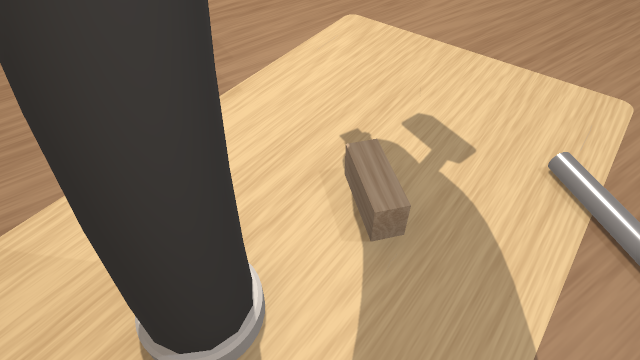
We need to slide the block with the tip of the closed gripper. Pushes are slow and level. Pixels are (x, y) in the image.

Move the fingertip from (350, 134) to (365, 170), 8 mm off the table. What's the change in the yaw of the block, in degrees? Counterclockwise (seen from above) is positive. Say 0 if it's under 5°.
0
